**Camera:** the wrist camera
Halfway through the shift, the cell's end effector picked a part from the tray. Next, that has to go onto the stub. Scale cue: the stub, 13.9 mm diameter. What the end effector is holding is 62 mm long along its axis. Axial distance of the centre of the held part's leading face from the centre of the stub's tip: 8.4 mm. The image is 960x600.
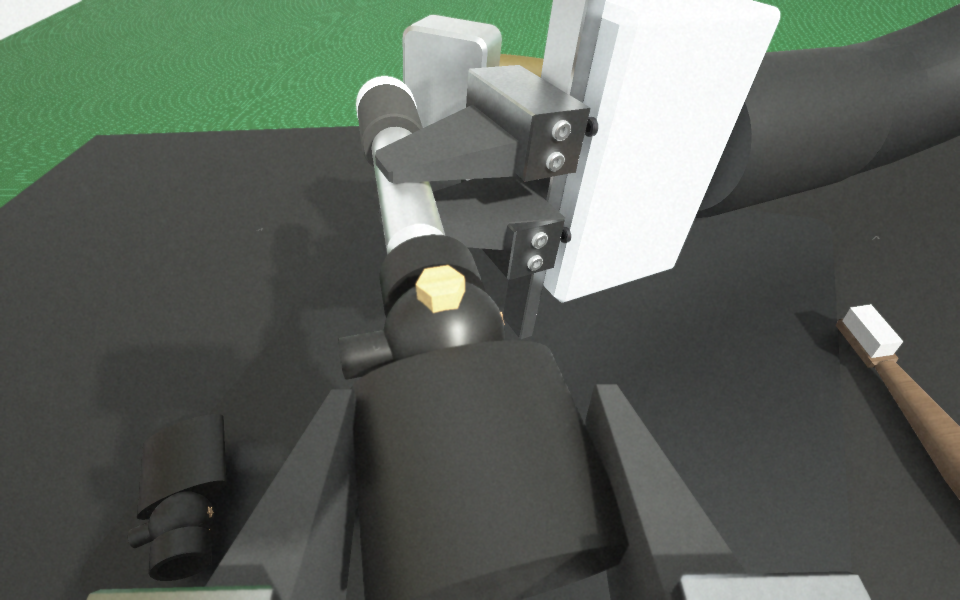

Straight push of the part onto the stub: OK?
Not yet. Move the part 1 mm left and 2 mm away from the camera. Then slide it straight on.

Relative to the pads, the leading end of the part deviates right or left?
left

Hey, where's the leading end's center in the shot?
(427,273)

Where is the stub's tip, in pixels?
(419,255)

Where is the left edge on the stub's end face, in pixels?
(397,259)

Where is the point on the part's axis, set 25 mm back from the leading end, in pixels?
(451,362)

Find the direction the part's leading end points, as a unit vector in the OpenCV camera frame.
[-0.24, -0.66, 0.71]

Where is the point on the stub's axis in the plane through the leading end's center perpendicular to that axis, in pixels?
(424,279)

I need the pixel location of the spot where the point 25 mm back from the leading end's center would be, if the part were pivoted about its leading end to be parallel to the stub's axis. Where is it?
(448,363)
